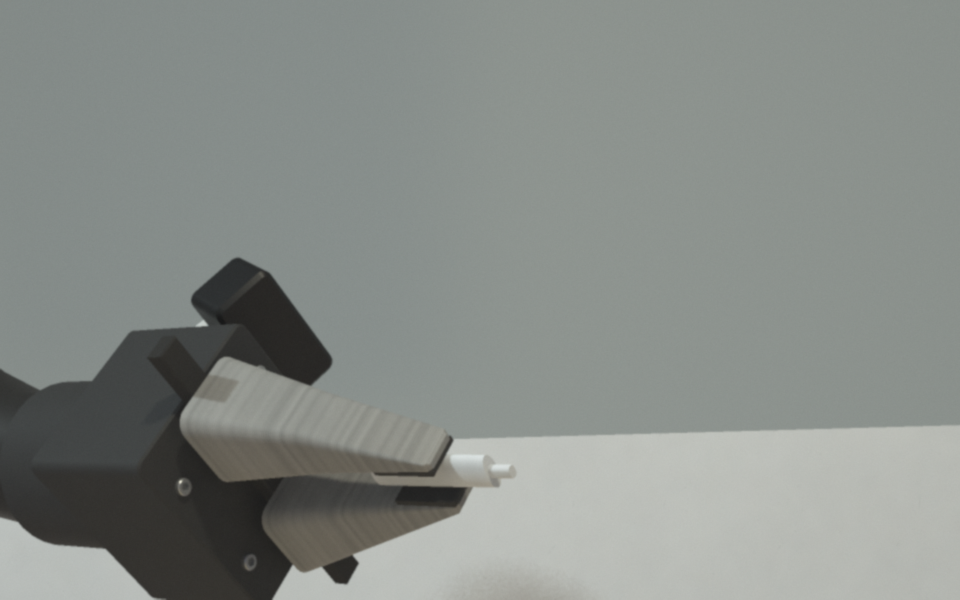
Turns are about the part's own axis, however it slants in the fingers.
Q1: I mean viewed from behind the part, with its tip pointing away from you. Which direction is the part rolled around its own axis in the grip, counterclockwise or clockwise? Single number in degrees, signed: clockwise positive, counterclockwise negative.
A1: -11
